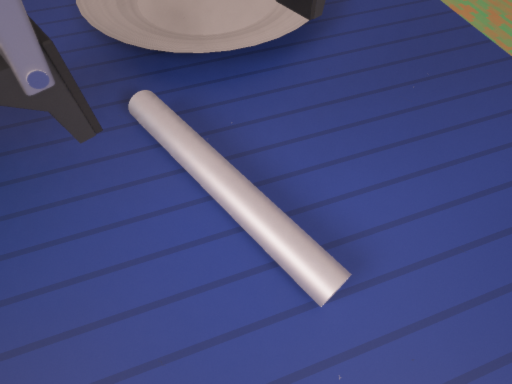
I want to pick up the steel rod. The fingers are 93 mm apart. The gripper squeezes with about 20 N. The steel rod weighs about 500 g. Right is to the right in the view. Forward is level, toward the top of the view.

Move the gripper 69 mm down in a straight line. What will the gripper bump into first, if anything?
Nothing
